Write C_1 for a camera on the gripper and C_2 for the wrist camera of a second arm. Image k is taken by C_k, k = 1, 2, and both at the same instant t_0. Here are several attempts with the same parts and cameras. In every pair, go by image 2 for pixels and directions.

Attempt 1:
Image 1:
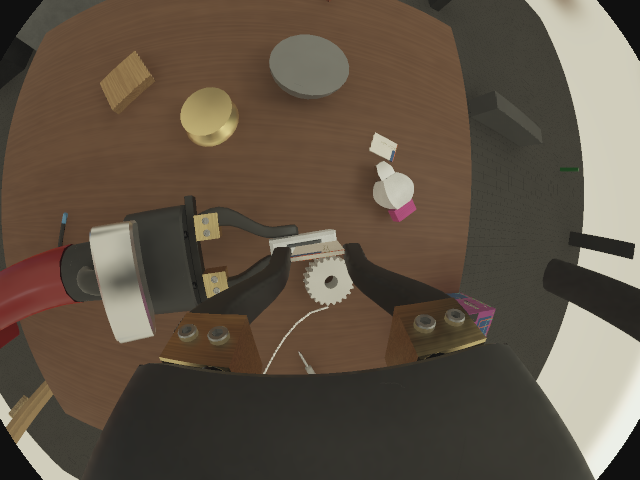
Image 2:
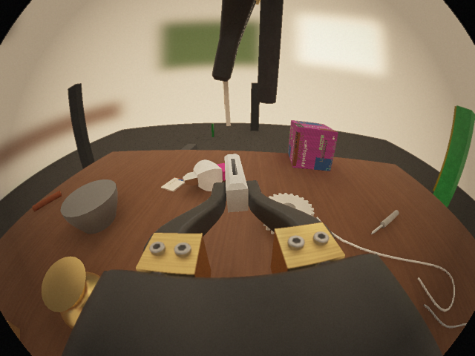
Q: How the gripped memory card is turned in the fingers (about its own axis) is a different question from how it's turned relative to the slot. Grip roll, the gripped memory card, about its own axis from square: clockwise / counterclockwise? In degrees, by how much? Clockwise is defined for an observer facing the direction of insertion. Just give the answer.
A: 5.4° counterclockwise
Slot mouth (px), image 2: (233, 165)
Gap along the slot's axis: 29 mm

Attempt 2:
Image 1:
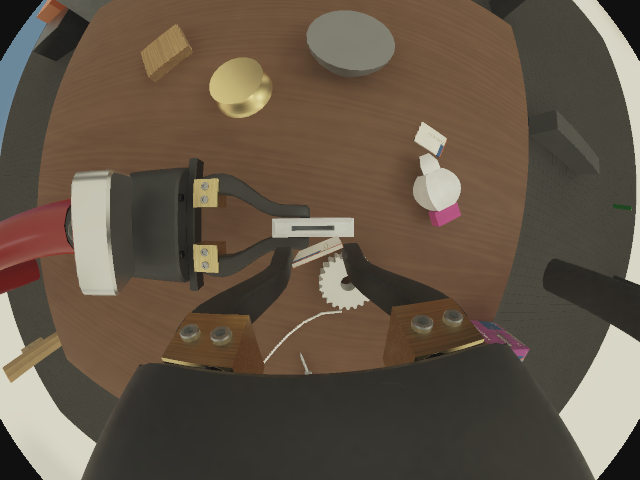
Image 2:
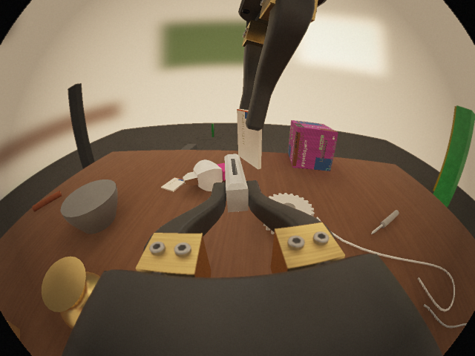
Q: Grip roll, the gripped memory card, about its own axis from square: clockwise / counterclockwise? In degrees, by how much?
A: 19.8° counterclockwise
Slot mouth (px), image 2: (233, 165)
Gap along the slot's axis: 1 mm

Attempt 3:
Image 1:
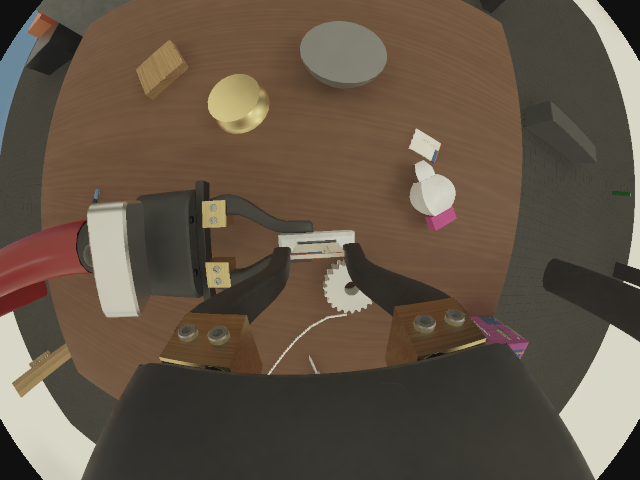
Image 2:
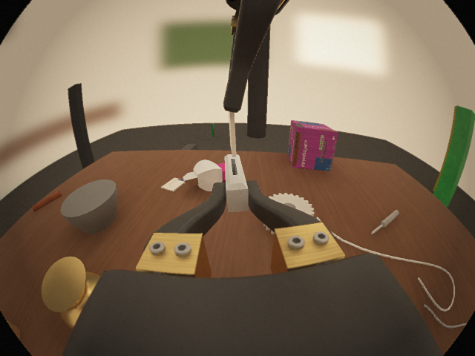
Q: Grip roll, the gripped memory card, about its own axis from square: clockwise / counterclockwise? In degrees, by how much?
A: 0.0°
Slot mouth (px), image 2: (233, 165)
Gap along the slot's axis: 10 mm
